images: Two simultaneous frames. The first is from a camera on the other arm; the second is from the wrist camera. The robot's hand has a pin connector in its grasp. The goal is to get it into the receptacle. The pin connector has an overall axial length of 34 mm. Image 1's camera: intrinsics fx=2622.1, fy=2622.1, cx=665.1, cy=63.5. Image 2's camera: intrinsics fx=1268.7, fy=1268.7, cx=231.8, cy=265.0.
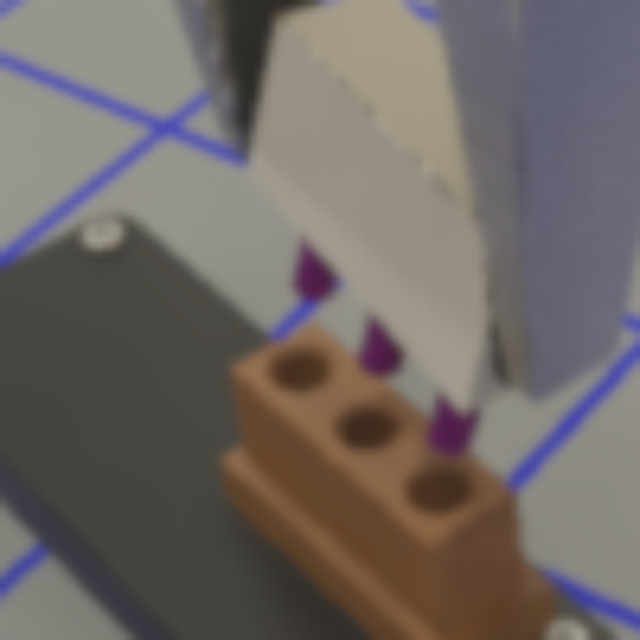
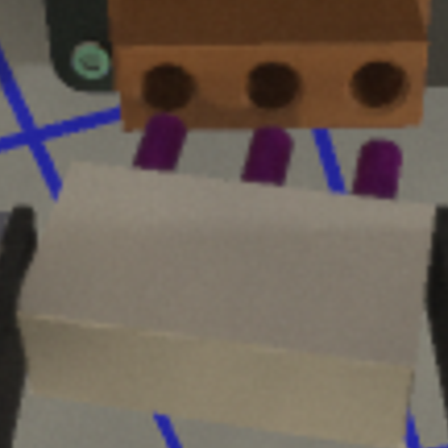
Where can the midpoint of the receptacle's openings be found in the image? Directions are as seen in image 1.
[369, 425]
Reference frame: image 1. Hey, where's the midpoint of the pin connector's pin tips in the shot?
[380, 361]
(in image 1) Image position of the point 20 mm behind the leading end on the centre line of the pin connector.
[416, 218]
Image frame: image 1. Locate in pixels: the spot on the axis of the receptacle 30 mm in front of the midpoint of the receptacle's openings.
[338, 202]
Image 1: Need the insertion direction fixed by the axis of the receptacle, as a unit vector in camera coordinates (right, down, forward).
[0.03, 0.80, 0.60]
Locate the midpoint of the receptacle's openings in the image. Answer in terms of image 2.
[271, 89]
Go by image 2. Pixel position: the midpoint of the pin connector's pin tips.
[272, 141]
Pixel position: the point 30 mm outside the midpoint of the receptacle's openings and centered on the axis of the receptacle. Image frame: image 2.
[279, 244]
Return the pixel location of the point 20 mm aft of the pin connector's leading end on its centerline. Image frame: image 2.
[238, 275]
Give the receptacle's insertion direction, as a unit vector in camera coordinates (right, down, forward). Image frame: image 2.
[0.00, -0.60, 0.80]
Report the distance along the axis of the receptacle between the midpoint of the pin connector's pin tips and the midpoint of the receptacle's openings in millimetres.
8 mm
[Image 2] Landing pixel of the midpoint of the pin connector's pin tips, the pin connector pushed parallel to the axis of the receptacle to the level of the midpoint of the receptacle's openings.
[270, 106]
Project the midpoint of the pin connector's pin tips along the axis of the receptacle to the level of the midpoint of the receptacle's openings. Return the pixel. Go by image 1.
[387, 415]
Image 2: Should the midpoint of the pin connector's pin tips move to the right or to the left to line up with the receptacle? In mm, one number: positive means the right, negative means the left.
0
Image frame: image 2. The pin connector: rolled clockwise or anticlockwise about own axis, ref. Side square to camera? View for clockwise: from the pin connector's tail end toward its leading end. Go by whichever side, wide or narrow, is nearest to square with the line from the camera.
Anticlockwise
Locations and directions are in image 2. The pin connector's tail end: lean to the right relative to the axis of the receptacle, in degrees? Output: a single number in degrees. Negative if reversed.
-12
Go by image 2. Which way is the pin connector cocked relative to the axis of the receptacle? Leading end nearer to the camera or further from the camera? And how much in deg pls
11° nearer
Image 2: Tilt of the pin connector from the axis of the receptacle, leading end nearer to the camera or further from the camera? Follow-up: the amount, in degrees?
11° nearer
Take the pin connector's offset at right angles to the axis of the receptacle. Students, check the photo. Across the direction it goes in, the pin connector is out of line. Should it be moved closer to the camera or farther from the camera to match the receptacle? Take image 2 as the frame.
Closer
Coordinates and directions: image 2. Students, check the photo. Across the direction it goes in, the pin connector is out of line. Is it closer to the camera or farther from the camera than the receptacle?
Farther
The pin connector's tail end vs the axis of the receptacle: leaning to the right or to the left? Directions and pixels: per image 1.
Right
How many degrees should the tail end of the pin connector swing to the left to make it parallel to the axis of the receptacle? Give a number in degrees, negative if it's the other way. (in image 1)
15
